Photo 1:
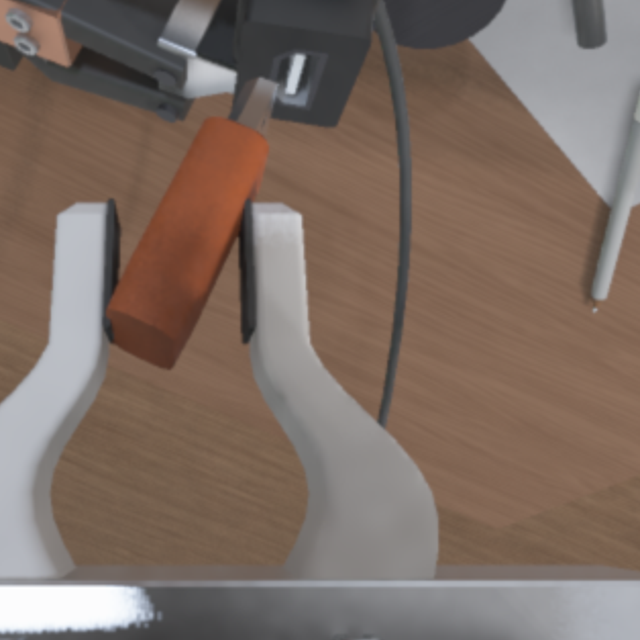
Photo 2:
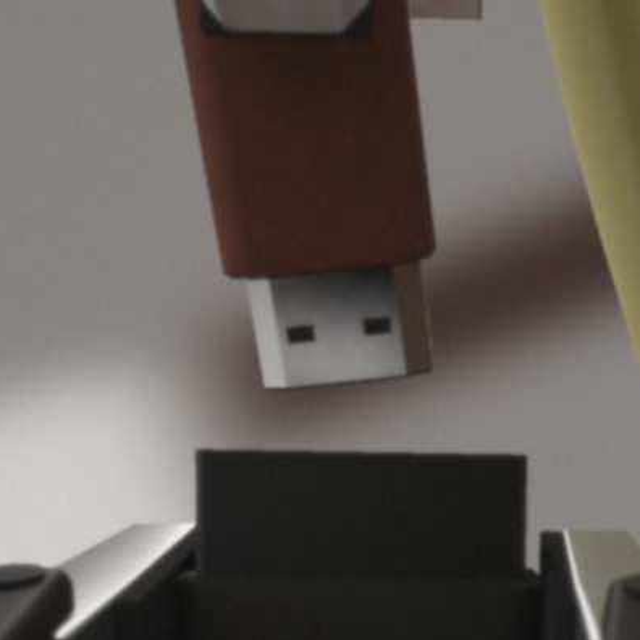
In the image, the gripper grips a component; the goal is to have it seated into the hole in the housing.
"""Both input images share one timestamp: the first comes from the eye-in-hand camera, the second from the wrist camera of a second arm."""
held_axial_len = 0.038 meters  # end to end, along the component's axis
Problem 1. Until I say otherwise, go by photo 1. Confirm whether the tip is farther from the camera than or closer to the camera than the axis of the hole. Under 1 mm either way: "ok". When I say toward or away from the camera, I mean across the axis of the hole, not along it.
Closer

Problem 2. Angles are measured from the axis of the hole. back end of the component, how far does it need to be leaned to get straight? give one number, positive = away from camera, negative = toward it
+7.6°

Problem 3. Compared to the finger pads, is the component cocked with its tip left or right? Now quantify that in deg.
24.7° right

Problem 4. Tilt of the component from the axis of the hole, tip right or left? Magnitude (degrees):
14.3° right

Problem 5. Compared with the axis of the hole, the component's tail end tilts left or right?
Left
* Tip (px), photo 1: (257, 106)
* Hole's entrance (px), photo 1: (294, 79)
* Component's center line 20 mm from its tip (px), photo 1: (201, 217)
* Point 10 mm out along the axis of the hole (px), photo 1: (286, 139)
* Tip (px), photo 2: (349, 380)
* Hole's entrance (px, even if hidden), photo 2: (373, 457)
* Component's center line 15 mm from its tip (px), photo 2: (321, 189)
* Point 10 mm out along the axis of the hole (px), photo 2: (374, 341)
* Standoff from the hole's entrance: 6.1 mm
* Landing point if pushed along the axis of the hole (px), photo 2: (349, 453)
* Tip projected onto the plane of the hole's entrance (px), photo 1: (263, 70)
